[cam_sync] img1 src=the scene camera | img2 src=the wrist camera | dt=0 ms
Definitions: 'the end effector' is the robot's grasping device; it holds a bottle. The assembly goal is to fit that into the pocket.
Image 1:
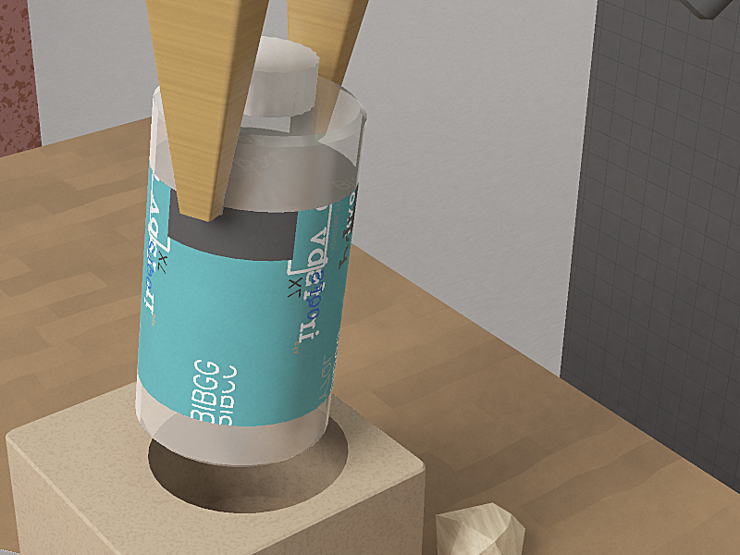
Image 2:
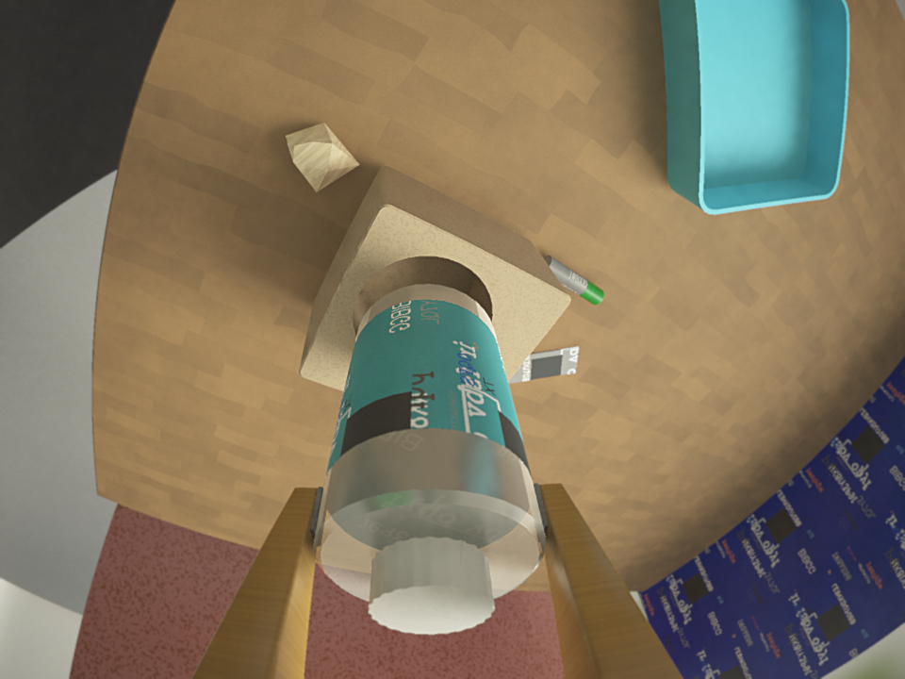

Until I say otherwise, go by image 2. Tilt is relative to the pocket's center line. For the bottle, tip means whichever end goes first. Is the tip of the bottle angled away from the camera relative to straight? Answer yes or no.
yes
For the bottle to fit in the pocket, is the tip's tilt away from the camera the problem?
Yes
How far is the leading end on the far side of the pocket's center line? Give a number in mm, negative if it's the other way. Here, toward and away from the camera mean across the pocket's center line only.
5.0
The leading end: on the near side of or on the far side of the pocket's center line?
Far side
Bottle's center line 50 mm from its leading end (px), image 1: x=246, y=262
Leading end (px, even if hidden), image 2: x=426, y=345
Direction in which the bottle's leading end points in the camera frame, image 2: [-0.05, -0.53, 0.85]
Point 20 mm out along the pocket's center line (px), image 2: x=428, y=348
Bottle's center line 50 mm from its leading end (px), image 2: x=427, y=431
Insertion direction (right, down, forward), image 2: [-0.13, -0.59, 0.80]
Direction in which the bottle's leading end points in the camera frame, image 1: [-0.12, 0.88, 0.45]
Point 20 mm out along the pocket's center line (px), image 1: x=247, y=393
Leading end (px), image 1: x=232, y=415
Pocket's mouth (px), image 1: x=248, y=449
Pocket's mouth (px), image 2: x=423, y=319
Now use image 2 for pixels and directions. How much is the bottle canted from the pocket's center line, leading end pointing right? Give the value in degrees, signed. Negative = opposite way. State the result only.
4
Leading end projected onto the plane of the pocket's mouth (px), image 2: x=423, y=330
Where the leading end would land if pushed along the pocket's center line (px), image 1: x=233, y=445
